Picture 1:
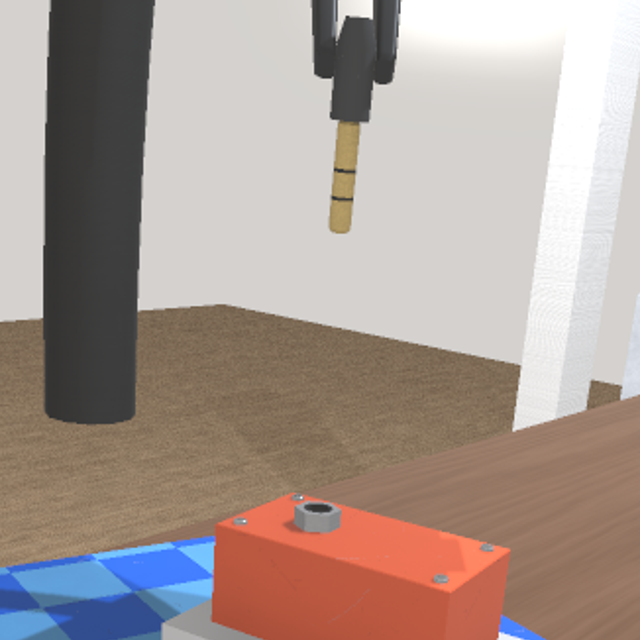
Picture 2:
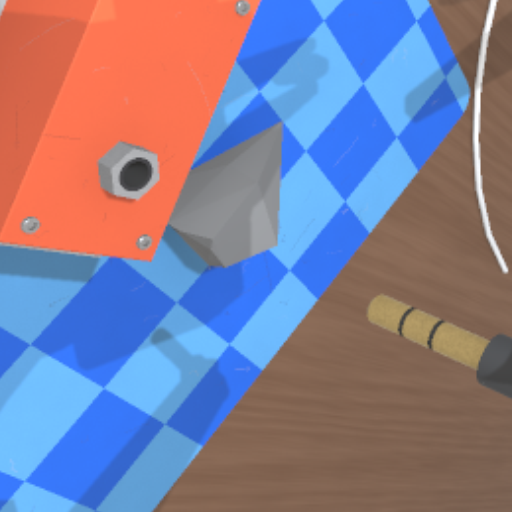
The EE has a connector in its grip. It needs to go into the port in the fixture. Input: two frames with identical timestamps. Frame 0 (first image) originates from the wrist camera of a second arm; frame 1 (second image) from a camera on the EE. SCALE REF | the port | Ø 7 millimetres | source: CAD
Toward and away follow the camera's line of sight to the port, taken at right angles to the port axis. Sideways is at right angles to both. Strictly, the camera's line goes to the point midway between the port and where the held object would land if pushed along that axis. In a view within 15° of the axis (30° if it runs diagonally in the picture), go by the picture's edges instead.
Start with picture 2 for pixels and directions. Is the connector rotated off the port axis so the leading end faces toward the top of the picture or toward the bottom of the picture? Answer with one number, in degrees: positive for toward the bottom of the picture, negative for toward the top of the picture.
4
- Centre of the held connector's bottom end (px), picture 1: (339, 232)
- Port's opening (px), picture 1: (318, 508)
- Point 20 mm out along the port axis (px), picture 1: (322, 446)
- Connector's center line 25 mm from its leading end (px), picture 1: (347, 139)
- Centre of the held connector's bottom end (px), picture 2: (373, 306)
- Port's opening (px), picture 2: (136, 174)
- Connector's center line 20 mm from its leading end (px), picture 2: (451, 341)
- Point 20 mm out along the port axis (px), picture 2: (185, 202)
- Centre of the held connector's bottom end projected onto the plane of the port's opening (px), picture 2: (136, 174)
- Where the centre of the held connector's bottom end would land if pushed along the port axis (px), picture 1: (318, 508)
